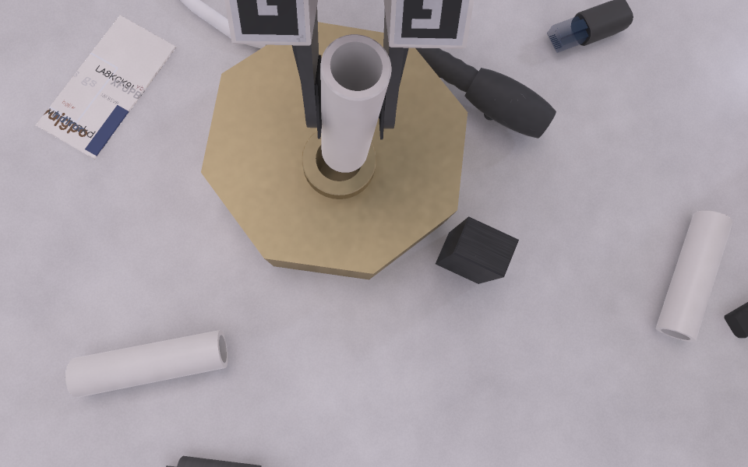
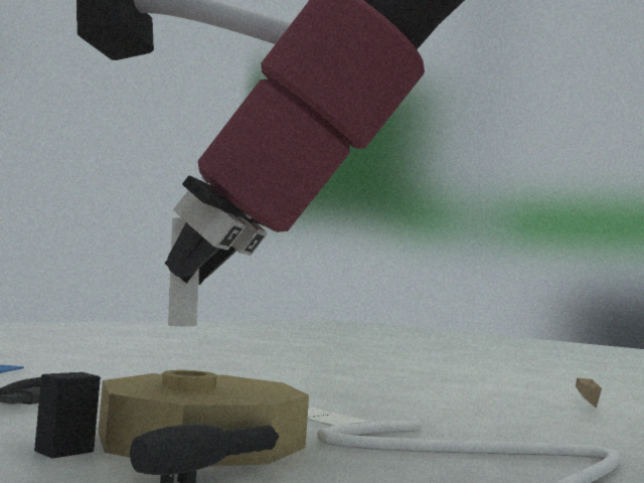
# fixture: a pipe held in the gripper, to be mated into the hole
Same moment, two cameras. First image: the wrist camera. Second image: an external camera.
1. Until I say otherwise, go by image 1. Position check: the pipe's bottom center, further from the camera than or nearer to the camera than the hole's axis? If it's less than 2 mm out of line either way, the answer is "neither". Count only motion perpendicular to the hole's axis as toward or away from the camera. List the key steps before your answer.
Image 1: bottom at (344, 150), hole at (339, 158)
Image 2: bottom at (182, 325), hole at (189, 373)
Let g be the gap along the axis, d the offset away from image 1's camera, and s the offset to the right in image 1
s ≈ 2.0 mm
In image 1 it looks 2.9 mm out along the axis: 0.32 g + 0.95 d - 0.02 s = 2.9
In image 2 it looks 25.7 mm out along the axis: 0.99 g - 0.06 d - 0.12 s = 25.7
Solving: g = 25.9 mm, d = -5.6 mm
So: Nearer

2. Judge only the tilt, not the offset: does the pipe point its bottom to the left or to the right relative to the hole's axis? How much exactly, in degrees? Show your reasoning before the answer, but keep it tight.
Bottom at (344, 150)
50 mm back along its center line: (354, 83)
If it were straight, that would be at (346, 77)
The difference has a component of 7.3 px to the right
At about 4.22 px/mm, that's 7.3 / 4.22 = 1.7 mm
Its top leans asin(1.7 / 50) = 2° that way, so its bottom points to the left
So: Left, 2 degrees

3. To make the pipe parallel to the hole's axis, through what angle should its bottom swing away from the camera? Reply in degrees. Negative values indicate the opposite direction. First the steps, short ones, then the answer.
If it were straight, the pipe would be seen about 20° from end-on
It's seen about 18° from end-on
Its top leans 20 - 18 = 2° nearer to the camera, so its bottom points further from the camera
So: -2
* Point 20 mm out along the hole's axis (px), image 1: (339, 140)
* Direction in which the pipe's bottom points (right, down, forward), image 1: [-0.10, 0.15, 0.98]
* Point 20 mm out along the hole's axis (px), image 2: (192, 336)
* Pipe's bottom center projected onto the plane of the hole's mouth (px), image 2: (178, 372)
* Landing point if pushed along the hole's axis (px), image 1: (344, 172)
